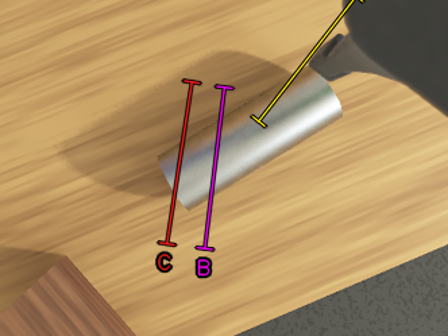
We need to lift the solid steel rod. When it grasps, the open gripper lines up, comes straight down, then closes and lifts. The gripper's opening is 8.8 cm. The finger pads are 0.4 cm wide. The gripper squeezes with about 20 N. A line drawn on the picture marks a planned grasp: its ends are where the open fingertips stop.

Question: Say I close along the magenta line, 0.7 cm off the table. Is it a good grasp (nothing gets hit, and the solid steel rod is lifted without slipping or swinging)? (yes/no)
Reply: no
